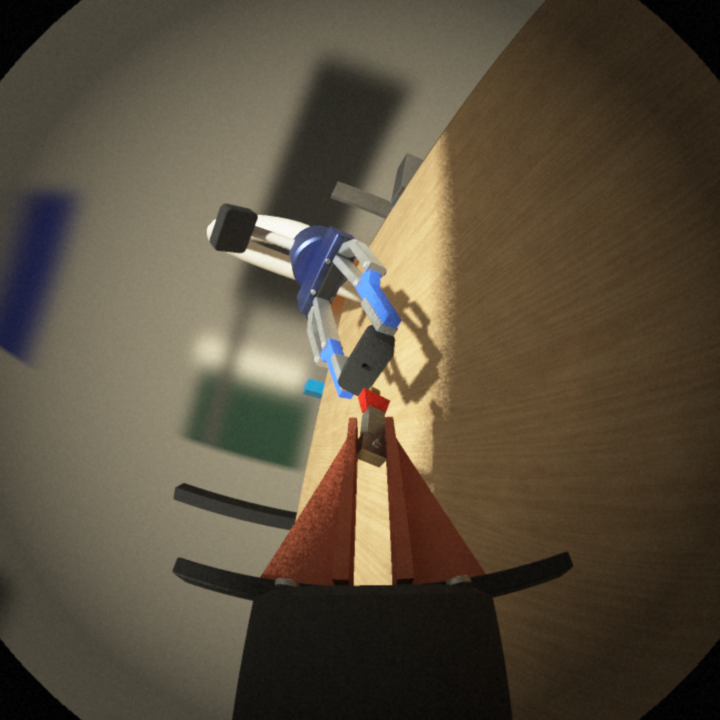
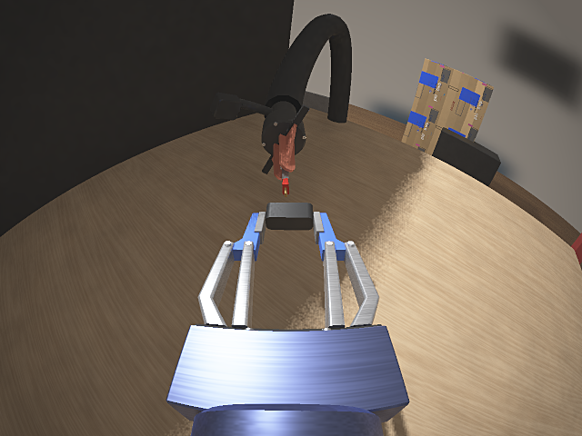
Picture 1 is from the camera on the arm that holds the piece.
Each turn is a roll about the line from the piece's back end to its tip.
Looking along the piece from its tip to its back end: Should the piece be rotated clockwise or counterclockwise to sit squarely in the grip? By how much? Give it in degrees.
30.6 degrees clockwise

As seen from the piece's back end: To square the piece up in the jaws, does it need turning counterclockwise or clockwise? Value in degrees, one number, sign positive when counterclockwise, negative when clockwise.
30.6

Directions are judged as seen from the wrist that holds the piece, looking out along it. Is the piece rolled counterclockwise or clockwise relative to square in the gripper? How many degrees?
30.6 degrees clockwise

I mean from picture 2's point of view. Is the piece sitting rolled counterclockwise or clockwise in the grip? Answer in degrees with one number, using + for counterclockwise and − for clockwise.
30.6
